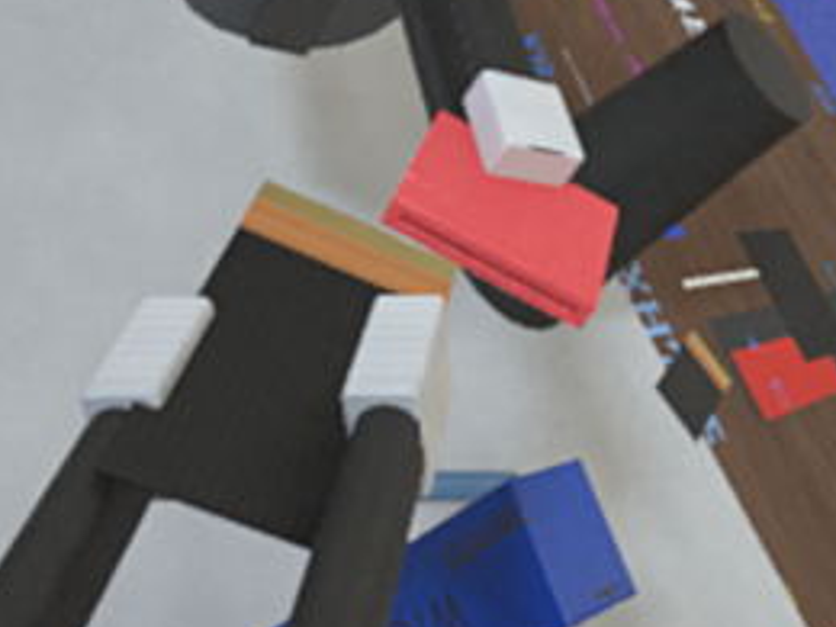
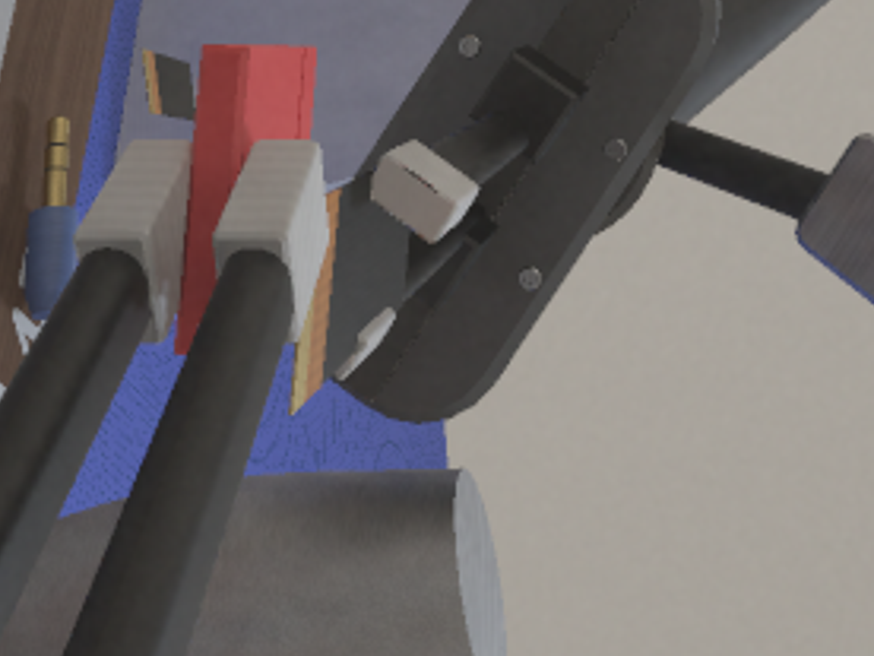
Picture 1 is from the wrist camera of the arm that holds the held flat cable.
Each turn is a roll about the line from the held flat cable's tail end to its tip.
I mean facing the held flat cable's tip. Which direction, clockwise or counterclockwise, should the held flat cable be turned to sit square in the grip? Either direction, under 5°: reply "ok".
Clockwise

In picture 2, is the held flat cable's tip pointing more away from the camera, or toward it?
Toward

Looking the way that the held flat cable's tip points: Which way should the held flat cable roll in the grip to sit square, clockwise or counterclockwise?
Counterclockwise

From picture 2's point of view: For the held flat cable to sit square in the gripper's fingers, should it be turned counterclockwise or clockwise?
Clockwise

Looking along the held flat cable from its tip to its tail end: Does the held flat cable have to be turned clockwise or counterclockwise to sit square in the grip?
Clockwise
